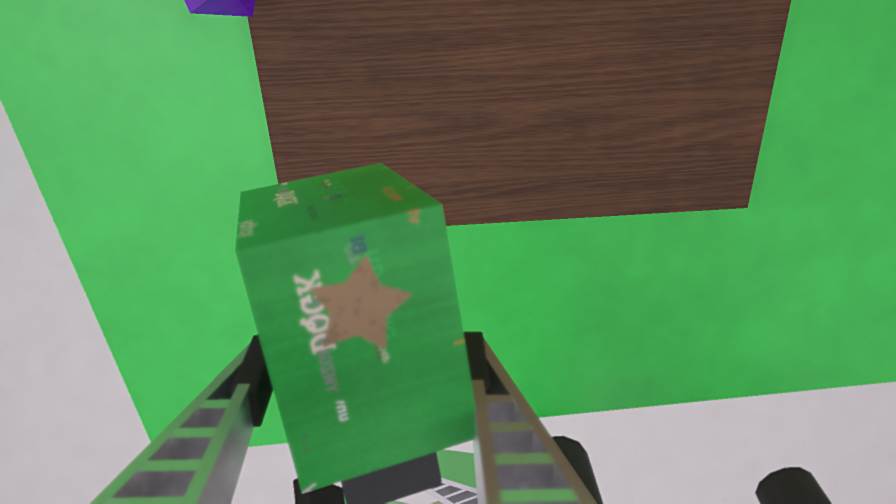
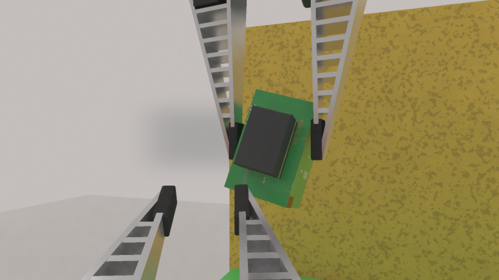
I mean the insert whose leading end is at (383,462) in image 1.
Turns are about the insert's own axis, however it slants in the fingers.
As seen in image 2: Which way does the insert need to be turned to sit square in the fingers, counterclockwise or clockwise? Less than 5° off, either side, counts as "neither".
counterclockwise
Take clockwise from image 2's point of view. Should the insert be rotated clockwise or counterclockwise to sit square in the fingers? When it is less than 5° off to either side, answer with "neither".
counterclockwise
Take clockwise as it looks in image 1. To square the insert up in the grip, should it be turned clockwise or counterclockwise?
clockwise
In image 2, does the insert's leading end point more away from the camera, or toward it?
toward
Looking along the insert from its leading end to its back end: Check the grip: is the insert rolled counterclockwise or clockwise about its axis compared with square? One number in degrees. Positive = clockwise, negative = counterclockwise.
15
